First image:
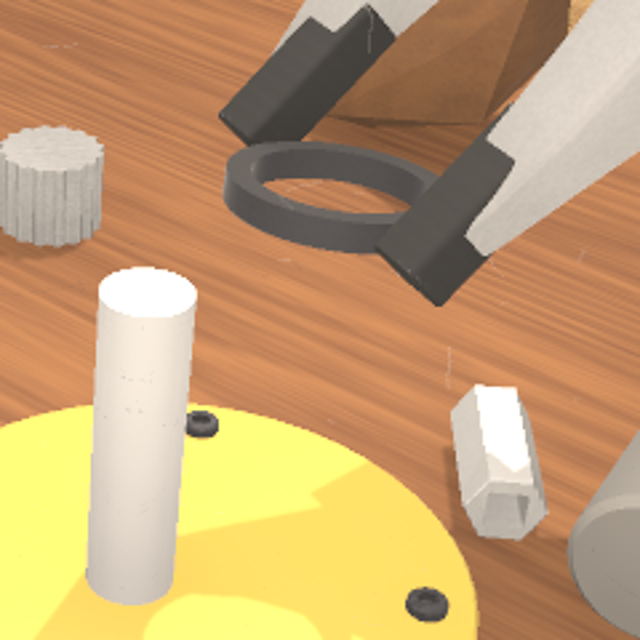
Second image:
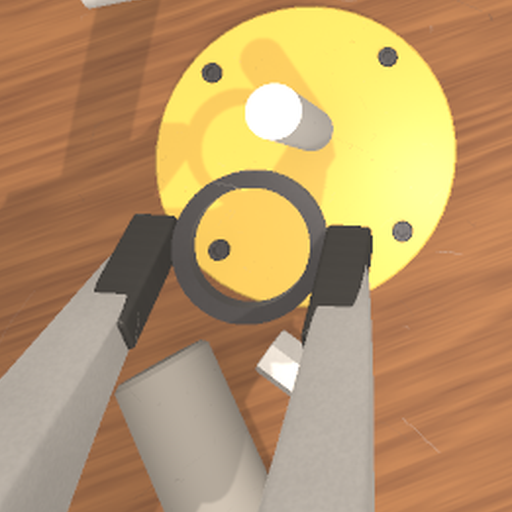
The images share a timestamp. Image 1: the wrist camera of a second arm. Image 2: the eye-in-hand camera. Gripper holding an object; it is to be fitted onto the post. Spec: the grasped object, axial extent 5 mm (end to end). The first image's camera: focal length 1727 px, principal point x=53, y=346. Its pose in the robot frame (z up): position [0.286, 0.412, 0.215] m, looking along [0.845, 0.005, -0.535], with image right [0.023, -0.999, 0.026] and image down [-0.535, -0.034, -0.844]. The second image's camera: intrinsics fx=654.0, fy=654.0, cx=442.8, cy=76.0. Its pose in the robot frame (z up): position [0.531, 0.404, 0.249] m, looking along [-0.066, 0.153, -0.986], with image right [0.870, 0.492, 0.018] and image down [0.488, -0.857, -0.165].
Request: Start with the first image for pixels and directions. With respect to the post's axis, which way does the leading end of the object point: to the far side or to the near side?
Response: near side

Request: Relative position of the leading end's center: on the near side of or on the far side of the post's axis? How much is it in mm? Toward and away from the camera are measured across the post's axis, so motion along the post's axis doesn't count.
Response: 16.3 mm to the far side

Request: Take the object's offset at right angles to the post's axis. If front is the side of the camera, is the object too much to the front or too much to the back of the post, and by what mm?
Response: Too much to the back, 16.3 mm.

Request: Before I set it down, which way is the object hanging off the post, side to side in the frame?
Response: Right

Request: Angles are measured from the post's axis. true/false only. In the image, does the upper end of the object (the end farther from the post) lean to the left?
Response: false

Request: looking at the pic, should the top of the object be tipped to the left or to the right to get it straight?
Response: left
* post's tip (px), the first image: x=147, y=292
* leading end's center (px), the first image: x=334, y=210
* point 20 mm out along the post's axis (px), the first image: x=156, y=160
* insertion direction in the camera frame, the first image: [-0.03, 0.84, 0.54]
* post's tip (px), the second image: x=273, y=111
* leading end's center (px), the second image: x=254, y=243
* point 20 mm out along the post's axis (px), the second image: x=250, y=100
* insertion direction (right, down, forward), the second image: [-0.02, 0.17, 0.99]
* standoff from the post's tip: 6.6 mm
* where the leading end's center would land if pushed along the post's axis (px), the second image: x=261, y=240
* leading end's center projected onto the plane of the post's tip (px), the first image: x=329, y=251

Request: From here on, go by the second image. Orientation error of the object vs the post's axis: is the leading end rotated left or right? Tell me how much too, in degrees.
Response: 4° left

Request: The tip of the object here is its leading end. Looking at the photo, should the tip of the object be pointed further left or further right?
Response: It should be pointed further right.

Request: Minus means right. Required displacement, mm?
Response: -1.3 mm
